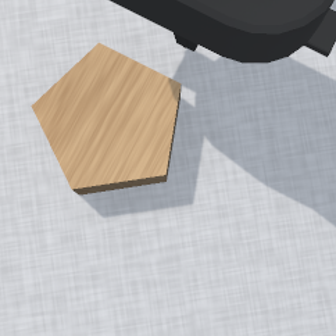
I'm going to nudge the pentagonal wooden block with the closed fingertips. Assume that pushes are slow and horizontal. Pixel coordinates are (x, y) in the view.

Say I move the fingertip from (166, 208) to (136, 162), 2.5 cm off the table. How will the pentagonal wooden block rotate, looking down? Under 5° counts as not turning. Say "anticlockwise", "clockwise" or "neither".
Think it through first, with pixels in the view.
In the view, it goes mostly up.
The center of mass is at (112, 124). Projected to the push's height, it's at (110, 120).
The push's line passes through the center of mass.
Pushing up, through the center of mass, slides it with almost no turn.
Answer: neither
